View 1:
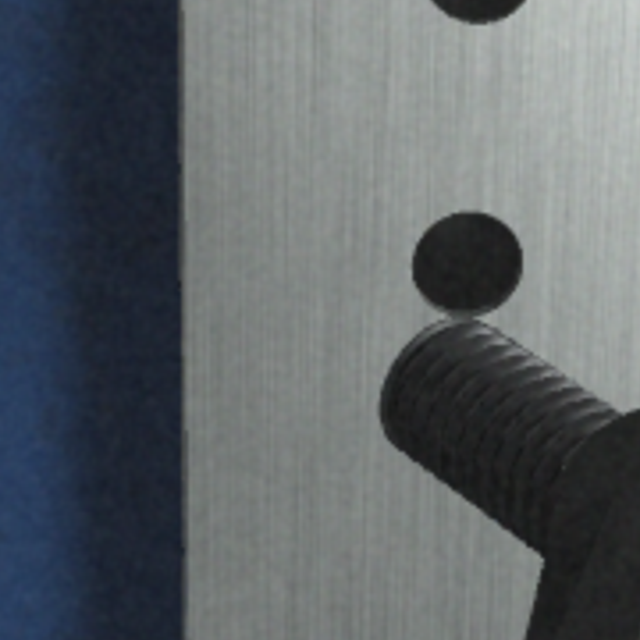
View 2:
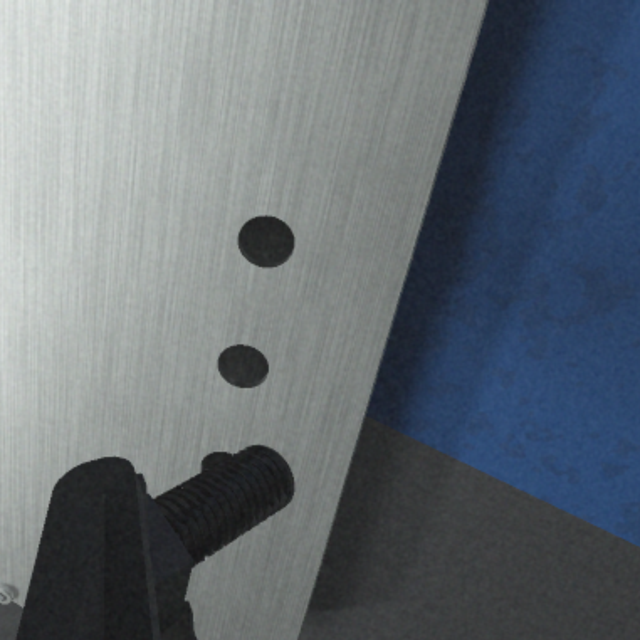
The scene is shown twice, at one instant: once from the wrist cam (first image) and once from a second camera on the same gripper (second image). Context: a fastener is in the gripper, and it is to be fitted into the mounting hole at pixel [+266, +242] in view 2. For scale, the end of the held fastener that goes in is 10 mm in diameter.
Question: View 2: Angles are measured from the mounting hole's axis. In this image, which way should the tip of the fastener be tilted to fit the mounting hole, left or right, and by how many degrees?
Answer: Left, 29 degrees
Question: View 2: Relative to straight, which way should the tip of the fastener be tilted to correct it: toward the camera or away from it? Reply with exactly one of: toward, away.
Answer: toward
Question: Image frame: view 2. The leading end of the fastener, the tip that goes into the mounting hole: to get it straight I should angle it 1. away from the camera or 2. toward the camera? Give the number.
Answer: 2
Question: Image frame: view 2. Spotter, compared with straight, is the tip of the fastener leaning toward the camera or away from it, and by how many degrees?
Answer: Away from the camera, 6°
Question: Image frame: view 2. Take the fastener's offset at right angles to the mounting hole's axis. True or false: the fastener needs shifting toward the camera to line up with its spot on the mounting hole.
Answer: True
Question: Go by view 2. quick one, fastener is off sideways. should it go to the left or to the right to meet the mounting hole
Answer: to the left
